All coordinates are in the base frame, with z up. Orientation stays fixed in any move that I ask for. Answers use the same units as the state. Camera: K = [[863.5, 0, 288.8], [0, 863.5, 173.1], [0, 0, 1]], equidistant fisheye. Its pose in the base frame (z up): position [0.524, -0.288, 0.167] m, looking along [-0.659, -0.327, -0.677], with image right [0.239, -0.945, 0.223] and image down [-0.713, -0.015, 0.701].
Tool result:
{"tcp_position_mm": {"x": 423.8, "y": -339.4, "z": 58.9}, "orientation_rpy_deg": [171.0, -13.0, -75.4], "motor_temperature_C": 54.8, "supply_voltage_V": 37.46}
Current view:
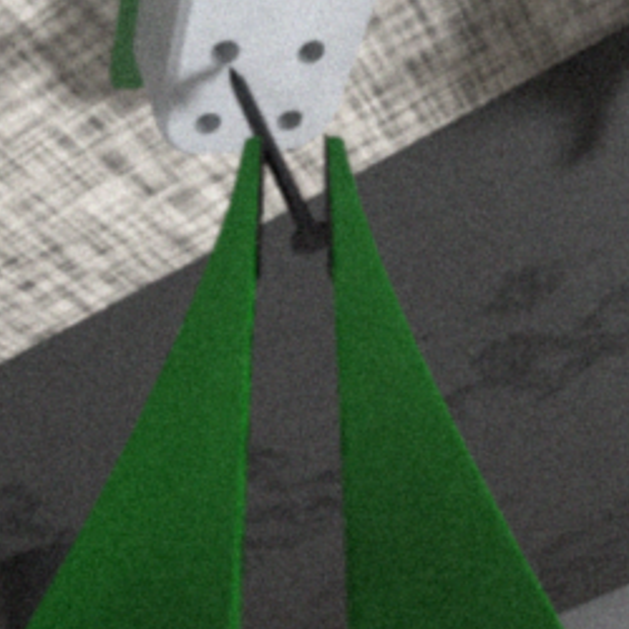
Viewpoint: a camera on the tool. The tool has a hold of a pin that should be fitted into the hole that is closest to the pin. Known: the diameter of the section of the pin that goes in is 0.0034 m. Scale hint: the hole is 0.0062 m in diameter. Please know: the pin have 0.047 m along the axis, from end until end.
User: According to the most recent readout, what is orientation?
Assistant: [171.0, -13.0, -75.4]
